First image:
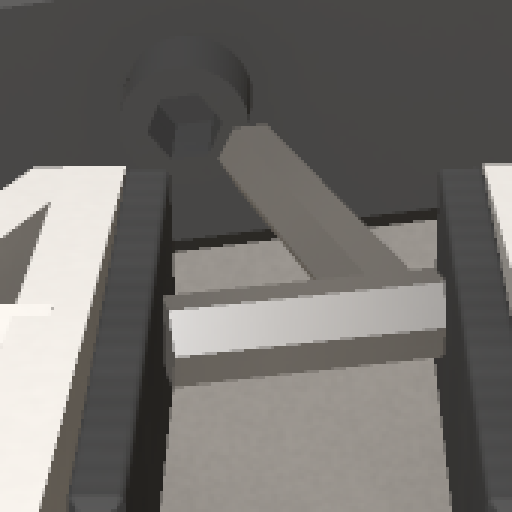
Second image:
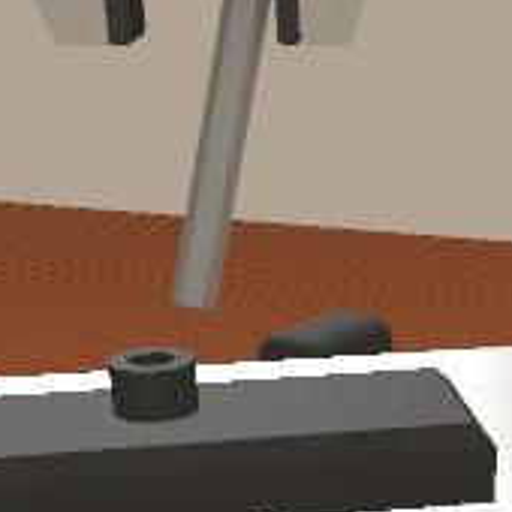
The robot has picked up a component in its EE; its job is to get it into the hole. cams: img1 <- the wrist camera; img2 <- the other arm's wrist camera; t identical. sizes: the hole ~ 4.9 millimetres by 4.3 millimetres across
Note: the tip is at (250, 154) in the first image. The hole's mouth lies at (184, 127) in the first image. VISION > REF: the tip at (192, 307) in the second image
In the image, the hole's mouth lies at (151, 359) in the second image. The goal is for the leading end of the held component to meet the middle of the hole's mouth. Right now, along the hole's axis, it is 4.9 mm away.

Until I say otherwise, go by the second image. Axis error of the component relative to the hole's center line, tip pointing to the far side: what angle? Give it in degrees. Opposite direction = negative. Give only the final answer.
-9.5

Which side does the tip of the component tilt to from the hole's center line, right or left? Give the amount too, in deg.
Left, 15.3 degrees

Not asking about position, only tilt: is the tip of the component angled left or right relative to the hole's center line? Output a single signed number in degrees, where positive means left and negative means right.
15.3

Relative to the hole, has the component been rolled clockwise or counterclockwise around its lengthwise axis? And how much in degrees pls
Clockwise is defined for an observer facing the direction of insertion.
Clockwise, 8.0 degrees

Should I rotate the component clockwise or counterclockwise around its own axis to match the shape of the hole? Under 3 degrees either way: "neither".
Counterclockwise

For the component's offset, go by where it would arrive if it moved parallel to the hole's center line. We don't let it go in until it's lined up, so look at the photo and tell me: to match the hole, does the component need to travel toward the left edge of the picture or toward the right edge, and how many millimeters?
Toward the left edge, 4 mm

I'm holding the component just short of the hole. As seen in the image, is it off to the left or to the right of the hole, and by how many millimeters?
To the right, 4 mm
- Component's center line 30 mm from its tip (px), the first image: (389, 310)
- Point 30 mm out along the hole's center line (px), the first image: (152, 380)
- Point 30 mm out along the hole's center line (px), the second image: (116, 29)
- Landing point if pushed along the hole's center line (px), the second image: (197, 356)
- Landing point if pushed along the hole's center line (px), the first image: (252, 120)
